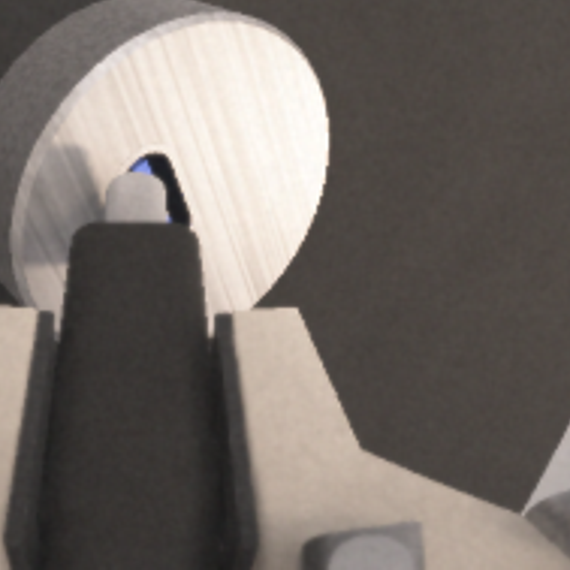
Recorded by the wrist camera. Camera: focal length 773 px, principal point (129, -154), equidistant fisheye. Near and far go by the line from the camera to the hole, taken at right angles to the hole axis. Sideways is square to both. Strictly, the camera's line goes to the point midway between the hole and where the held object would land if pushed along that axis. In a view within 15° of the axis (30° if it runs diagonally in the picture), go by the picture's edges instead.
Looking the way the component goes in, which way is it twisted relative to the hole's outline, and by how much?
Clockwise, 19°
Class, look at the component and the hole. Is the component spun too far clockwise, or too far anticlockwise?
clockwise
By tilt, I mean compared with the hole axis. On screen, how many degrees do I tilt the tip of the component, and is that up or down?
30°, down
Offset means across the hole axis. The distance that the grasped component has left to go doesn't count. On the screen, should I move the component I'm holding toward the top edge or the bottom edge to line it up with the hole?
top
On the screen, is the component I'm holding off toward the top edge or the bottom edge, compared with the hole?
bottom
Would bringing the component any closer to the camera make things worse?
Yes
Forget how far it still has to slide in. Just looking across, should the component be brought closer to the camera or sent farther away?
farther away
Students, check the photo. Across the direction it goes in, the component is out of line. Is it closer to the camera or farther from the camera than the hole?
Closer
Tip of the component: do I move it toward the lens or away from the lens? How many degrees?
Toward the lens, 18°
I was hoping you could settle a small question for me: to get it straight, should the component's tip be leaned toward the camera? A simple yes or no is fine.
Yes
